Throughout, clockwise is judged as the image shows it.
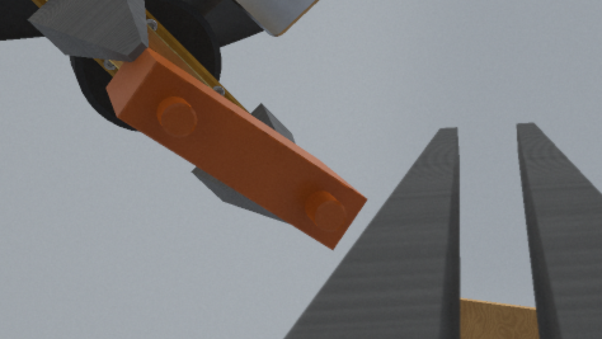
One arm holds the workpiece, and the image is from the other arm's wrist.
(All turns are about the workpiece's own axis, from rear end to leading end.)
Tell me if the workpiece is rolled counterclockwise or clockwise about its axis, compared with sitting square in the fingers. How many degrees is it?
Counterclockwise, 11°
